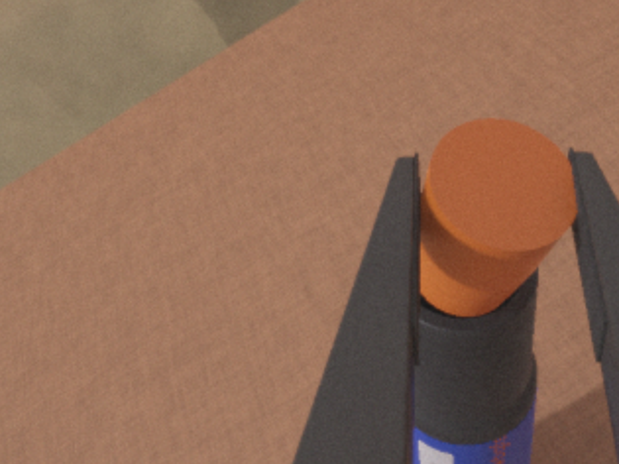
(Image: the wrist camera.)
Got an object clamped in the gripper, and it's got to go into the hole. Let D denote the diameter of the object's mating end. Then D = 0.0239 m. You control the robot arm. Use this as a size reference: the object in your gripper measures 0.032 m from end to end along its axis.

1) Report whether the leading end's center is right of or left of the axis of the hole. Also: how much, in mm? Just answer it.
0 mm

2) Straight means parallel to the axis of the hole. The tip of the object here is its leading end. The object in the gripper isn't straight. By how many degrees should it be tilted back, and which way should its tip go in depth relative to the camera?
12°, tip toward the camera

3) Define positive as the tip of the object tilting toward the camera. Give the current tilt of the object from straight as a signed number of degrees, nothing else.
-12

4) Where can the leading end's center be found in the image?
x=462, y=266

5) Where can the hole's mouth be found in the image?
x=462, y=267

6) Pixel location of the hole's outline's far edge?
x=461, y=221

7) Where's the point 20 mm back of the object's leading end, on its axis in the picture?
x=487, y=216

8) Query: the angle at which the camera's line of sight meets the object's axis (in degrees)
29

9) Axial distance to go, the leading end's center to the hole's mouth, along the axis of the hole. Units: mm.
5 mm

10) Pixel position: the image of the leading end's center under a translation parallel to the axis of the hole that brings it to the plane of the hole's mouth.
x=462, y=281

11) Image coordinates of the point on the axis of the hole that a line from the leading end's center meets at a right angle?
x=462, y=252

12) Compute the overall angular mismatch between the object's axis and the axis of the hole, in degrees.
18
